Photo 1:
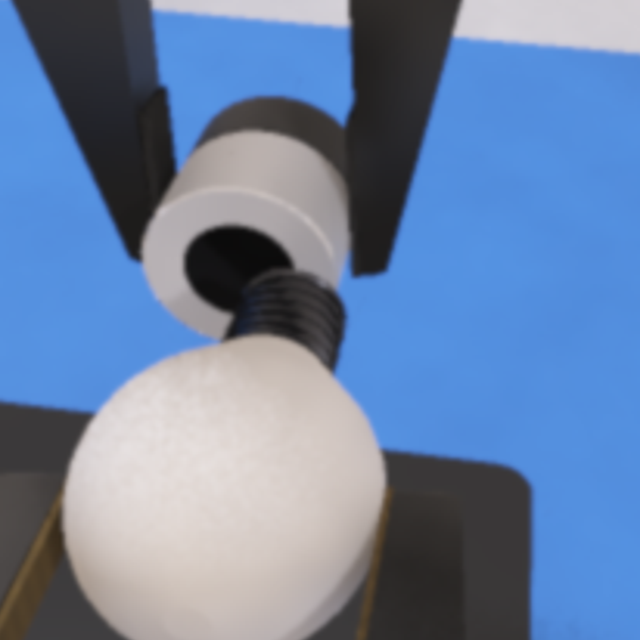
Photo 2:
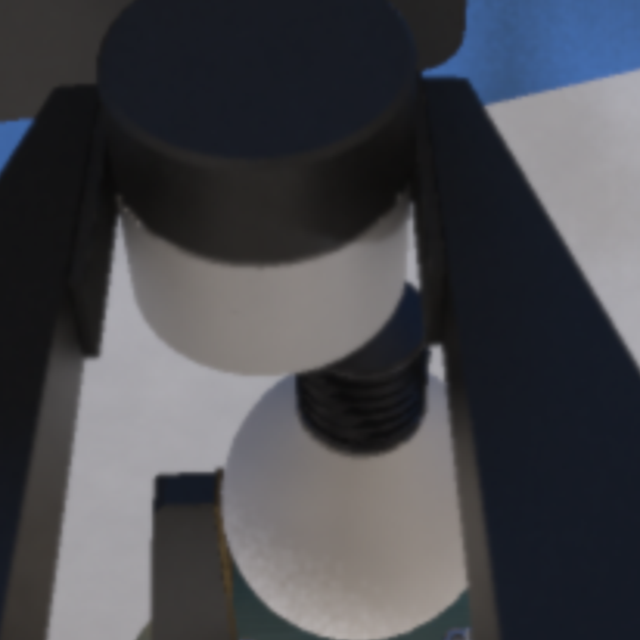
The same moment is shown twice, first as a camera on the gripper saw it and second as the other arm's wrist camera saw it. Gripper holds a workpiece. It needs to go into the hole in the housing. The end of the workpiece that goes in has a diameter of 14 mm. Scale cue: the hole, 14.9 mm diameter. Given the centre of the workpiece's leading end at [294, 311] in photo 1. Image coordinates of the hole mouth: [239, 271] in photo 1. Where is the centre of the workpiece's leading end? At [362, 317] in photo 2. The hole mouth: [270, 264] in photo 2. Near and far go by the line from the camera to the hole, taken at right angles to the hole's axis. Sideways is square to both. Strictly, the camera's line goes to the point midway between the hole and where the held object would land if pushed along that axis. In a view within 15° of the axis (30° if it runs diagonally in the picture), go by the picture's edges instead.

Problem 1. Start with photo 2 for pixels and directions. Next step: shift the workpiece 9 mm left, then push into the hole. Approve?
Yes. It's already straight, so go ahead.
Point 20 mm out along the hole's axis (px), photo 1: [198, 369]
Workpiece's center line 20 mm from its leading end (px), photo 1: [257, 418]
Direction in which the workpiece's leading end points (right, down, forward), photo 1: [0.02, -0.52, 0.86]
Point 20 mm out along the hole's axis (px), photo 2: [277, 388]
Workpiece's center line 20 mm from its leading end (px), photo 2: [361, 432]
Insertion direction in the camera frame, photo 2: [0.03, -0.73, -0.68]
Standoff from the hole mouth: 8 mm
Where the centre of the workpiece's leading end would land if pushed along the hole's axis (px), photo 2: [363, 263]
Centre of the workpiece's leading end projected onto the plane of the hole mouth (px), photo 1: [306, 273]
